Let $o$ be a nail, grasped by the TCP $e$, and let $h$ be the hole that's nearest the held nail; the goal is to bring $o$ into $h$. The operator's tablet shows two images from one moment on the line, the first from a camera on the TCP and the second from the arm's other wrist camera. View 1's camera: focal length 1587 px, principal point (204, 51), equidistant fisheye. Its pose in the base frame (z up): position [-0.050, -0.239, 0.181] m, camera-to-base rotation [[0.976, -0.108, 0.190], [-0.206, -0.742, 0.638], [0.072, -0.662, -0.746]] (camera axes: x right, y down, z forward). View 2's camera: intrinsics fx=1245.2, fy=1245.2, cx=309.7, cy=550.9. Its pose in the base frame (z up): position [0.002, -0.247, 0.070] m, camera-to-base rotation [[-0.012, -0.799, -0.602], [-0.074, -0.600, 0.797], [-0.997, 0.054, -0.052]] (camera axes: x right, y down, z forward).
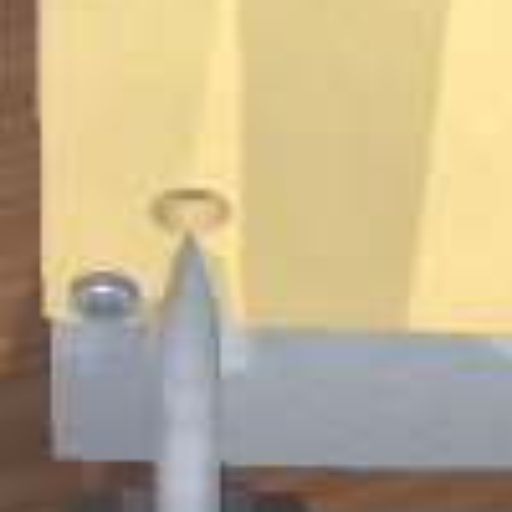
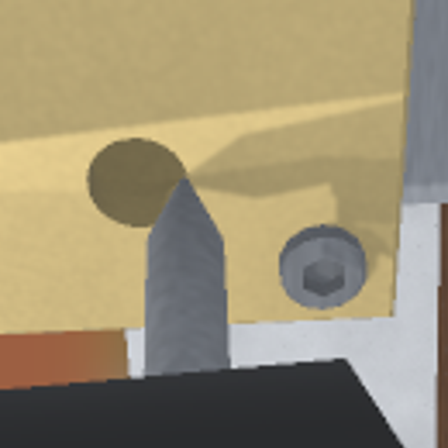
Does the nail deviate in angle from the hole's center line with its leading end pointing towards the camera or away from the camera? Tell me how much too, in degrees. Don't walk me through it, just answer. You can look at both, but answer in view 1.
0 degrees

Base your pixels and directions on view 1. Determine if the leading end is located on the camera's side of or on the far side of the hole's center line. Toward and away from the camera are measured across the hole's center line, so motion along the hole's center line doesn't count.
Far side
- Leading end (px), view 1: (189, 235)
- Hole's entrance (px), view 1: (190, 212)
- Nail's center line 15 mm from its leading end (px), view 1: (188, 392)
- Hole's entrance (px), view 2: (138, 184)
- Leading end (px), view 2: (184, 182)
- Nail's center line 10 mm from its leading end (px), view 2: (185, 274)
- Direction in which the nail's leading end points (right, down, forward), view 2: [-0.07, -0.75, 0.66]
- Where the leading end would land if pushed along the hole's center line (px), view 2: (184, 181)
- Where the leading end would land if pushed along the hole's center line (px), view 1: (189, 234)

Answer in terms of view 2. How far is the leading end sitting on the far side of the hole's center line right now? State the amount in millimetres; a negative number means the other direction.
-0.3
